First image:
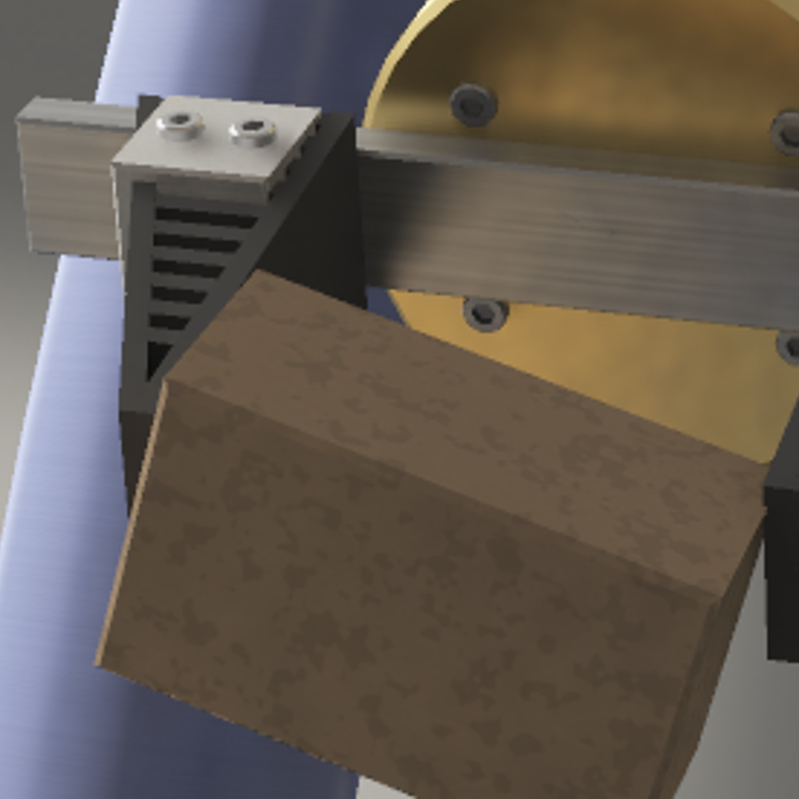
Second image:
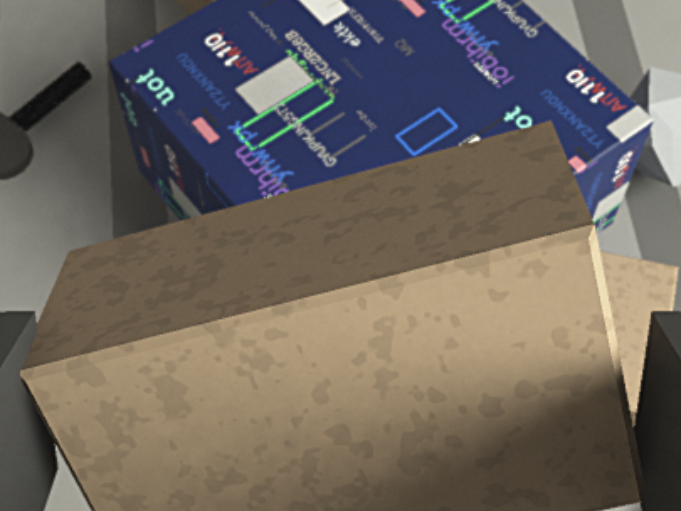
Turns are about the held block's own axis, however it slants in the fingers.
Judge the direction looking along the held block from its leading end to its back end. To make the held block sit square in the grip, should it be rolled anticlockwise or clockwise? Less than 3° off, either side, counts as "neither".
Anticlockwise

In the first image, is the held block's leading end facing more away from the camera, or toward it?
Toward

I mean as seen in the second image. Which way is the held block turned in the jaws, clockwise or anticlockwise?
Anticlockwise
